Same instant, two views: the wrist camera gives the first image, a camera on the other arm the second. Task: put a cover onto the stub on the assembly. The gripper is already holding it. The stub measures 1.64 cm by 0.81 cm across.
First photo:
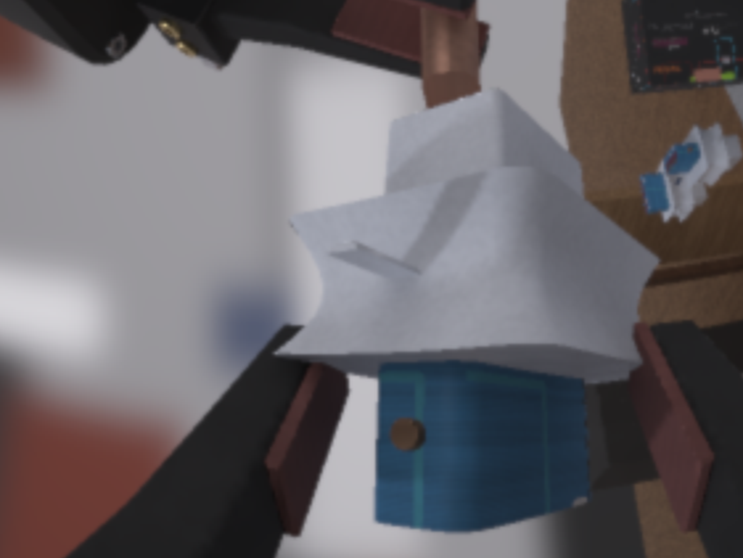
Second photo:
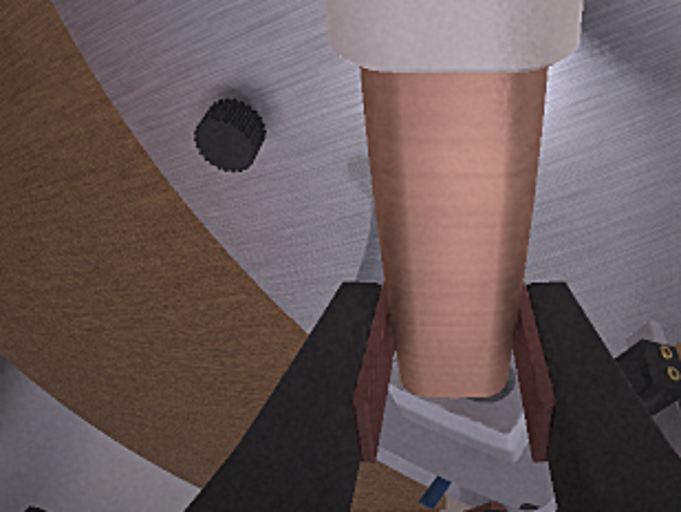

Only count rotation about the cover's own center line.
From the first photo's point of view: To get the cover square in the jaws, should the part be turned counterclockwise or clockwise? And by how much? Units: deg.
30° clockwise
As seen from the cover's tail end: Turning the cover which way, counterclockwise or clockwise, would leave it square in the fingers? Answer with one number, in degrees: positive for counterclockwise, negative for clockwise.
-30
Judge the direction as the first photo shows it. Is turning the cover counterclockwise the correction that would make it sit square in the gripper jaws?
No
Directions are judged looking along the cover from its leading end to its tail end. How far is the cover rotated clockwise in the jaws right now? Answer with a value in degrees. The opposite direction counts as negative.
30
